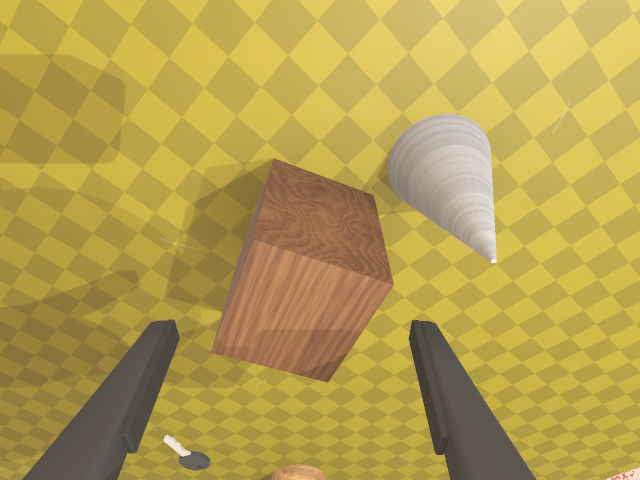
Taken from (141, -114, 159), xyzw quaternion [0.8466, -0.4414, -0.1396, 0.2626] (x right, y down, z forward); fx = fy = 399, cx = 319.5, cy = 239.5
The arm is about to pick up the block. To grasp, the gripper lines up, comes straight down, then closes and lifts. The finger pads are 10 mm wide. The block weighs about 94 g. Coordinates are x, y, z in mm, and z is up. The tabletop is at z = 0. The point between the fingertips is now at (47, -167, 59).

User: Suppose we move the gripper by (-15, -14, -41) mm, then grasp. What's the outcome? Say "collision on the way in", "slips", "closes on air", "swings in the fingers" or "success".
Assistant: slips

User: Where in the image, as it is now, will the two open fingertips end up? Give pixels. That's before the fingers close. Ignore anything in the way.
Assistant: (219, 293) and (395, 293)

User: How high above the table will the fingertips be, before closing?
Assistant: 18 mm

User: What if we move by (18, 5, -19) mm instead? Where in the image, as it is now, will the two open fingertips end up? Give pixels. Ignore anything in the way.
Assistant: (199, 256) and (424, 257)

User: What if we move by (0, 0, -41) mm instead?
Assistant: (205, 258) and (393, 258)
